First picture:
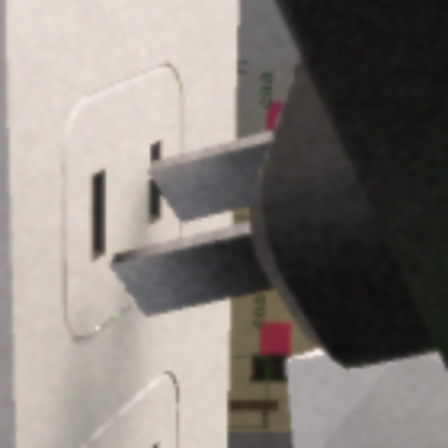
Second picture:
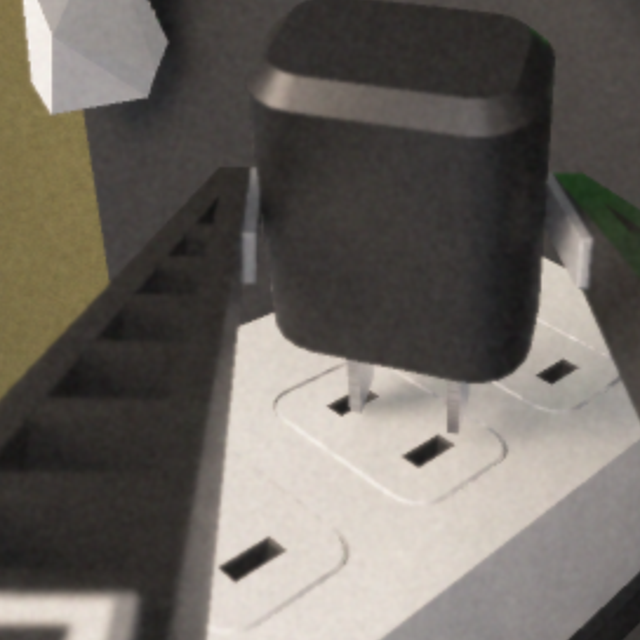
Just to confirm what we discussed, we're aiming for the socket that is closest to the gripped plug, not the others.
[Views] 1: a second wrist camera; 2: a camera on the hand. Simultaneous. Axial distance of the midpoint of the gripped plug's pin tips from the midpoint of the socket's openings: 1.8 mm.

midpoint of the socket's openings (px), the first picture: [128, 198]
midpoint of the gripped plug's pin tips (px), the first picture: [145, 238]
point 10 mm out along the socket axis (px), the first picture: [236, 212]
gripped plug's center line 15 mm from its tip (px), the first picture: [296, 202]
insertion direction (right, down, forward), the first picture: [-0.98, -0.14, 0.13]
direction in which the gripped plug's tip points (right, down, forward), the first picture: [-0.94, 0.18, 0.30]
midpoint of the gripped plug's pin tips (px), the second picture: [409, 405]
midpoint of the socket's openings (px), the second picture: [389, 425]
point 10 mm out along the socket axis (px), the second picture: [402, 356]
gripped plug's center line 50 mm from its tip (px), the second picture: [400, 95]
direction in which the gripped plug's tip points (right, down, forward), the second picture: [0.06, 0.83, 0.56]
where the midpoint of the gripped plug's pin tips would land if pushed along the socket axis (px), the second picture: [407, 416]
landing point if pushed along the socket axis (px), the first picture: [126, 235]
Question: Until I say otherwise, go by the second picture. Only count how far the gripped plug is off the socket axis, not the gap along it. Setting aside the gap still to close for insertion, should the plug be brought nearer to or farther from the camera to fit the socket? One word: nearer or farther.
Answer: nearer
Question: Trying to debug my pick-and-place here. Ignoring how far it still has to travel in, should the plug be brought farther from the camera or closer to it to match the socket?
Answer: Closer
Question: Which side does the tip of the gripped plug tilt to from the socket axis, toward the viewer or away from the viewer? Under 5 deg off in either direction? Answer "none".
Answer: away
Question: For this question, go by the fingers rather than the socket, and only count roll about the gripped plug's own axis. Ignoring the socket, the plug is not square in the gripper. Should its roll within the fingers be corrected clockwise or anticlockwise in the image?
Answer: Anticlockwise
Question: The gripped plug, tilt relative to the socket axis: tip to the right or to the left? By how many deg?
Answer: right, 8 deg
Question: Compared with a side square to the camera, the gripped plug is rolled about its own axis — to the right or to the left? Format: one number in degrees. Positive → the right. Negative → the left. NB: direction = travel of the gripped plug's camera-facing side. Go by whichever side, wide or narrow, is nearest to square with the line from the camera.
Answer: -15
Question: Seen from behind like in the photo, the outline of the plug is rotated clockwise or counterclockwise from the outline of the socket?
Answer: counterclockwise
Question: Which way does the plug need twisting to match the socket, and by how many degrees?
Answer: Clockwise, 26°
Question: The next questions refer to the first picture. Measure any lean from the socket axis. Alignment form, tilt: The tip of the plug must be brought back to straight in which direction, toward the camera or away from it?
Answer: The tip must be brought back 10° toward the camera.
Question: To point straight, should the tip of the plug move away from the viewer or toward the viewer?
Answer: toward
